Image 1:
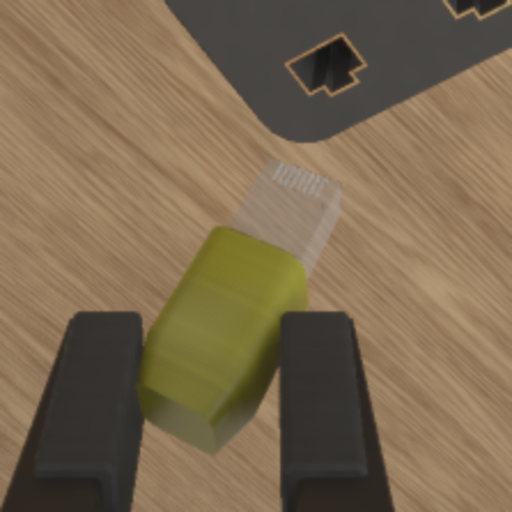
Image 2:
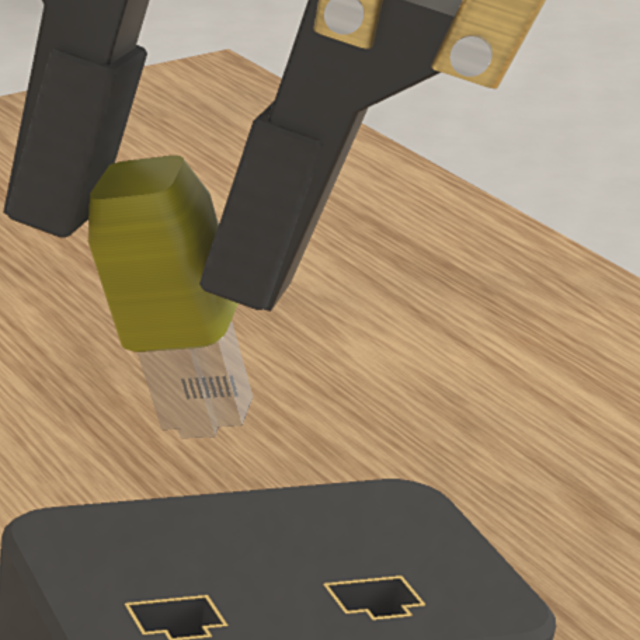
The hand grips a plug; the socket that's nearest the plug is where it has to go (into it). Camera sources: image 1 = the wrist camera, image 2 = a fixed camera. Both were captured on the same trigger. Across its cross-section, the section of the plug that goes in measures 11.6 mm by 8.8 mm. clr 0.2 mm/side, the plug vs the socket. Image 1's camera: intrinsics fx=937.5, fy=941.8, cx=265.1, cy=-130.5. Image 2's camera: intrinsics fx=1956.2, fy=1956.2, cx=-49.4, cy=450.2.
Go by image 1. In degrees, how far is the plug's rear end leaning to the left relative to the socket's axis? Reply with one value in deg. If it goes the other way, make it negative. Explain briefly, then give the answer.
Leading end at (306,182)
30 mm back along its center line: (207,362)
If it were straight, that would be at (278,351)
The difference has a component of 69.5 px to the left
At about 8.06 px/mm, that's 69.5 / 8.06 = 8.6 mm
Its rear end leans asin(8.6 / 30) = 17° that way, so its leading end points to the right
=> 17
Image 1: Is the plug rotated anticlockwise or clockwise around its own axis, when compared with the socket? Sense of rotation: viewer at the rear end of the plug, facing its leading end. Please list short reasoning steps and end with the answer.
Across its leading end, its midline runs from (272,170) to (342,195)
Matched to the socket, that would run from (280,186) to (334,178)
So it's rolled about 36° clockwise
=> clockwise
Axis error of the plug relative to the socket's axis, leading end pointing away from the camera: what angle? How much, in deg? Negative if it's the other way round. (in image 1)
-14
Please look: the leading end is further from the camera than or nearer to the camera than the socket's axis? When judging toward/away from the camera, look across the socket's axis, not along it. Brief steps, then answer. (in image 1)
Image 1: leading end at (306,182), socket at (325,64)
Image 2: leading end at (207,414), socket at (175,614)
Let g be the gap along the axis, d the offset away from image 1's camera, and s the offset to the right in image 1
s ≈ 0.2 mm
In image 1 it looks 17.6 mm out along the axis: 0.56 g + 0.83 d = 17.6
In image 2 it looks 27.8 mm out along the axis: 0.84 g - 0.52 d - 0.17 s = 27.8
Solving: g = 32.6 mm, d = -0.8 mm
=> nearer
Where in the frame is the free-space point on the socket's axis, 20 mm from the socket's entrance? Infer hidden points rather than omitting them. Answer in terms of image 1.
(313,134)
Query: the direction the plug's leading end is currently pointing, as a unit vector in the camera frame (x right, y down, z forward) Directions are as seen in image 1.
[0.45, -0.52, 0.72]
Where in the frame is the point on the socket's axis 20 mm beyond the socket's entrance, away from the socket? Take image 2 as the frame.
(192,496)
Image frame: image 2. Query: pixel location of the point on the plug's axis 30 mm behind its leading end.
(152,229)
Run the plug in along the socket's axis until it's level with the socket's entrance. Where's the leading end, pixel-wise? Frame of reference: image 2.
(179,612)
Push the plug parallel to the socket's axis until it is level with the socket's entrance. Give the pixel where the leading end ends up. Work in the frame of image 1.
(327,60)
